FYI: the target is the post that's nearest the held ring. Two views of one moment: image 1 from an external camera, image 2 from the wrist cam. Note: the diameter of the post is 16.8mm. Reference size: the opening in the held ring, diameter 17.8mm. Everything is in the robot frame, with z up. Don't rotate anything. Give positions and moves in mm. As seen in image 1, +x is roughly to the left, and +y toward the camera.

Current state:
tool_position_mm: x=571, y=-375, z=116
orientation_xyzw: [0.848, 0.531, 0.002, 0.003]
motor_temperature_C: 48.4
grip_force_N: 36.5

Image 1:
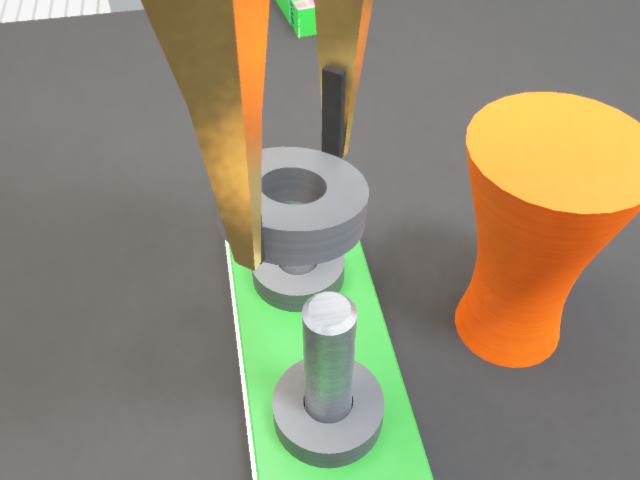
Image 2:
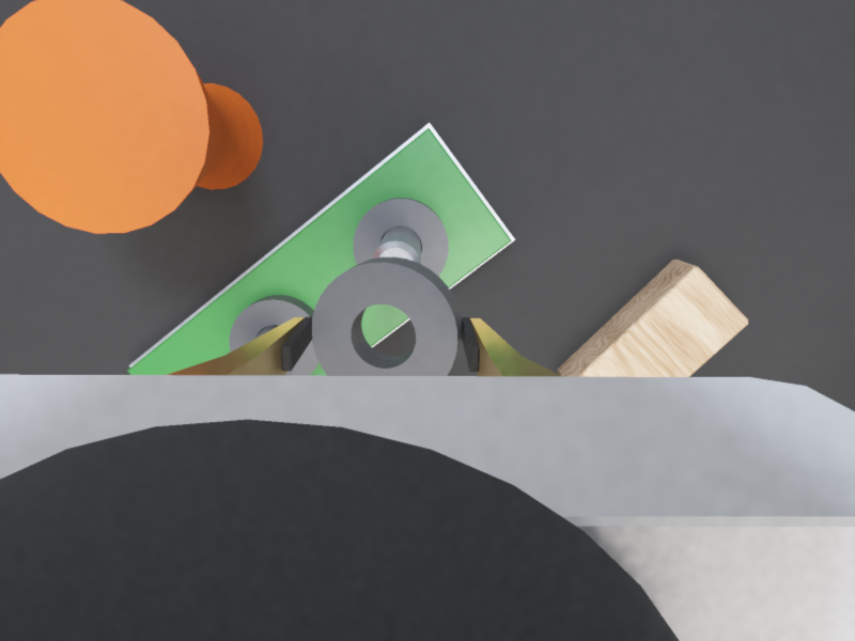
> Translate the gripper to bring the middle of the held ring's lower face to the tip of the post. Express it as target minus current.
x=-11, y=5, z=-32
